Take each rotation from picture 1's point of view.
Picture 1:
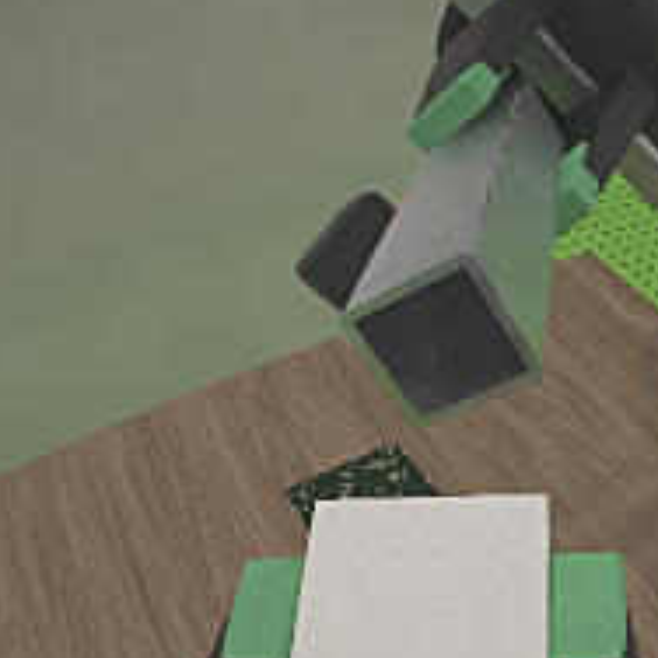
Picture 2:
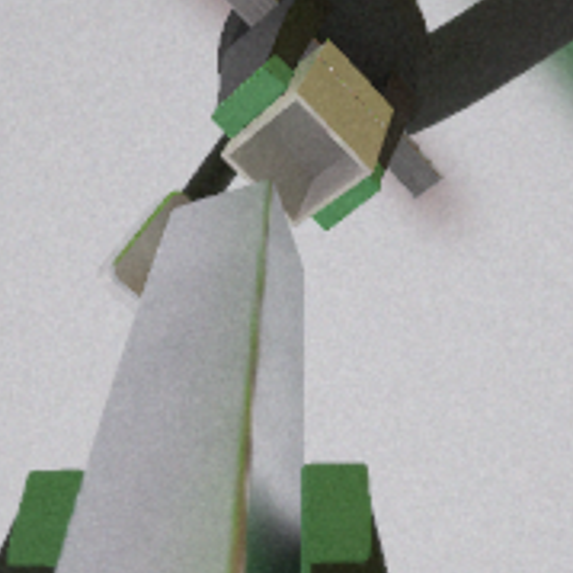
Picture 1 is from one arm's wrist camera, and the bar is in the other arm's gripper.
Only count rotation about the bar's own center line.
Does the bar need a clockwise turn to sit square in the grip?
No
